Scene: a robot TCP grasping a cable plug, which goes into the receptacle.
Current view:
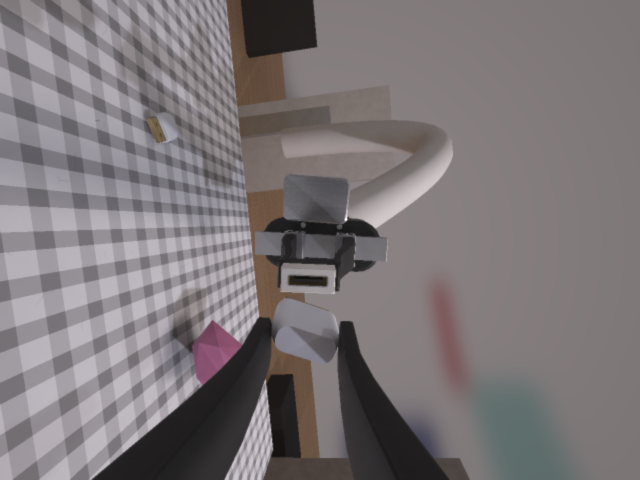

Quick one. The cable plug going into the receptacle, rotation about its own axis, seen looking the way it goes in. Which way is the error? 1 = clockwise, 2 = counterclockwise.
1
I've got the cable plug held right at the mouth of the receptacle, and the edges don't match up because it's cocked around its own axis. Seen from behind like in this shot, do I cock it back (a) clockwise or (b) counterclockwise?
b
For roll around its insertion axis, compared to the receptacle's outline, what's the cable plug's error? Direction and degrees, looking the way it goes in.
Clockwise 18.0°
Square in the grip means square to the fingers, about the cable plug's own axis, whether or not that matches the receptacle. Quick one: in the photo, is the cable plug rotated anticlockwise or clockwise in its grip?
It's rotated clockwise in its grip.
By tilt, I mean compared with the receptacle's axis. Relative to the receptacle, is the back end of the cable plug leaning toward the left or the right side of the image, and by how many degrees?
Toward the right side, 2.6 degrees
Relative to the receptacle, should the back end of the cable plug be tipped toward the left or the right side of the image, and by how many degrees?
Toward the left side, 2.6 degrees
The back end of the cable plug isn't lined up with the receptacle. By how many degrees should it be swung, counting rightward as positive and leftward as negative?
-2.6°
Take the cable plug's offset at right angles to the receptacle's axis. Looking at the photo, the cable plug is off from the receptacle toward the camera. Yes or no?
No
